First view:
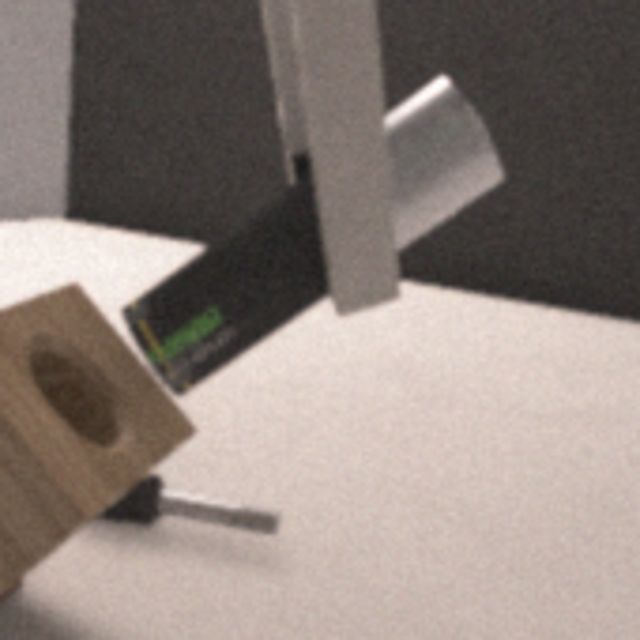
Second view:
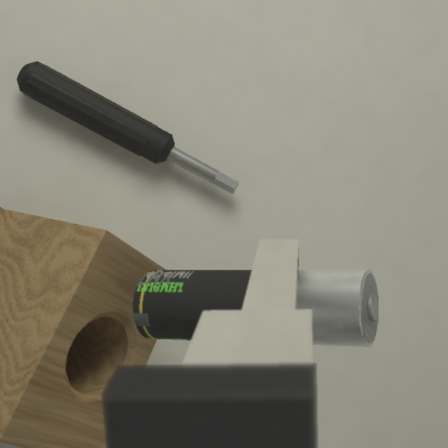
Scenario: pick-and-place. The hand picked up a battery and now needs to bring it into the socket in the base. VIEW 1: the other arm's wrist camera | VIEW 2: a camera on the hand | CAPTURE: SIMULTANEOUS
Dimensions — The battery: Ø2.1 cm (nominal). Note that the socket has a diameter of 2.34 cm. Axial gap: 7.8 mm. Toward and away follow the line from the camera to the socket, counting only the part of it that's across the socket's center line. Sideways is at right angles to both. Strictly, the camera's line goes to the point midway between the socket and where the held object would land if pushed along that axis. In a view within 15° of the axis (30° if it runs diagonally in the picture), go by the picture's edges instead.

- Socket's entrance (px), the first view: (80, 392)
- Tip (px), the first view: (150, 353)
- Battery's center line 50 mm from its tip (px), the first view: (374, 196)
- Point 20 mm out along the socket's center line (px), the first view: (156, 322)
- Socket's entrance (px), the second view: (102, 356)
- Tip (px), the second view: (151, 304)
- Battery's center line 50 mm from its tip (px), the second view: (302, 306)
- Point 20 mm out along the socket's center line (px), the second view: (150, 373)
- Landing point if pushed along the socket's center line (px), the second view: (134, 299)
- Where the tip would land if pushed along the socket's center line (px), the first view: (122, 378)
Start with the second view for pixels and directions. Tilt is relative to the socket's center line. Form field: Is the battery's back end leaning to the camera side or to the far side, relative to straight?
The back end leans 7.7° to the far side.
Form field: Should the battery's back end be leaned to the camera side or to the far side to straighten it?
The back end should be leaned 7.7° to the camera side.
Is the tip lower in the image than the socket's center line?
No
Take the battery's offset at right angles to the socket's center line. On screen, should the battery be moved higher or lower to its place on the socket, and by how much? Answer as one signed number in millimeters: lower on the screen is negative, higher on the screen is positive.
-19.0 mm
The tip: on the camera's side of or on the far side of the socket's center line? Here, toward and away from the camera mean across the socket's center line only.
Far side
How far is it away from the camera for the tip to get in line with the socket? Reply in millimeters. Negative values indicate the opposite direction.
-3.8
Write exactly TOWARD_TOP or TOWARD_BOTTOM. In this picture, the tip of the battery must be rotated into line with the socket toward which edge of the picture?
TOWARD_TOP
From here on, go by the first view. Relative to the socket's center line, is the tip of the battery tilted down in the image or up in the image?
Up
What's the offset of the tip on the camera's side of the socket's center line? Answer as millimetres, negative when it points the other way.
-19.0
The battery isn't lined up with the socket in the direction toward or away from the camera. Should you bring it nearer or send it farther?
Nearer
